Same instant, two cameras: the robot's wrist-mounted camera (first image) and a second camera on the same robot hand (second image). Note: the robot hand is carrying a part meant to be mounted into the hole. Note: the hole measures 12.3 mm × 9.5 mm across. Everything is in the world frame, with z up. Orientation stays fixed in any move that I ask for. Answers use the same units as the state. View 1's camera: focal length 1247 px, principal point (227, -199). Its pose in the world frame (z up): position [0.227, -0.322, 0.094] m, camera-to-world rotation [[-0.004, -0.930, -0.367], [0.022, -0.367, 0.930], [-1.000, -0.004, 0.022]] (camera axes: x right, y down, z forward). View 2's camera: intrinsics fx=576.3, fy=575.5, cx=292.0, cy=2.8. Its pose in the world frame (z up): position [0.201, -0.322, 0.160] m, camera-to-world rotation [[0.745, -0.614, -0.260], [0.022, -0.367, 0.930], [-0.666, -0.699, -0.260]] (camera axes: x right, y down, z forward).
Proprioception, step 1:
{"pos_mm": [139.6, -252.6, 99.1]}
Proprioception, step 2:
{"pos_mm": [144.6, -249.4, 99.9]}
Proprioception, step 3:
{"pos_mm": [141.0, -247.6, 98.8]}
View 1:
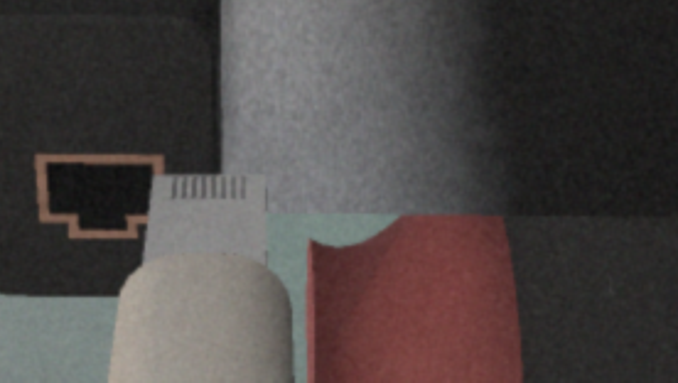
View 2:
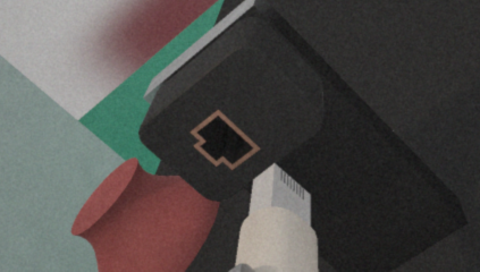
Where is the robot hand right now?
[141.0, -247.6, 98.8]

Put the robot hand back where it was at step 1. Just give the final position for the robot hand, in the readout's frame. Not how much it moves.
[139.6, -252.6, 99.1]
